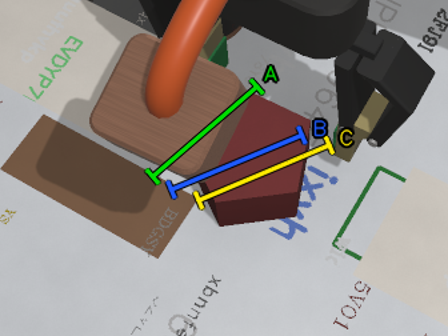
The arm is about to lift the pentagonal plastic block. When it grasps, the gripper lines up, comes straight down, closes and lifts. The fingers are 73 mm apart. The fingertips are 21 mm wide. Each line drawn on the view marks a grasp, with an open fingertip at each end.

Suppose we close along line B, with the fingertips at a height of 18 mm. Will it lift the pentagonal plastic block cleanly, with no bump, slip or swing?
No.
